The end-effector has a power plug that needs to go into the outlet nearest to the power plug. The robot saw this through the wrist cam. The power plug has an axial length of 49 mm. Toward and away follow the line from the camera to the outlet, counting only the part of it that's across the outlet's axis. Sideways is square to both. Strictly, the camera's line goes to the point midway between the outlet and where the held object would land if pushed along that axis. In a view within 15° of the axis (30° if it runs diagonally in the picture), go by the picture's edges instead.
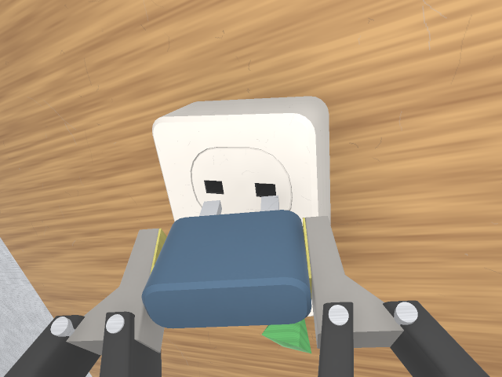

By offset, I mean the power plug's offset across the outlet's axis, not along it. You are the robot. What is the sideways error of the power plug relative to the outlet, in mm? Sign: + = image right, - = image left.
+4.1 mm
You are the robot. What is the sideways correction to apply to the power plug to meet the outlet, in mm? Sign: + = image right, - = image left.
-4.1 mm
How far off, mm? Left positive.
-4.1 mm
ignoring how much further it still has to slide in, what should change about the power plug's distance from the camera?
make it closer
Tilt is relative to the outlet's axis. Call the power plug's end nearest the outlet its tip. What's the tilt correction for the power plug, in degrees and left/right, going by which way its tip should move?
16° right
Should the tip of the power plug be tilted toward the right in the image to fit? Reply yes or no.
yes
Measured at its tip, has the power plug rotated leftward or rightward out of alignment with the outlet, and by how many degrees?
Leftward, 16°
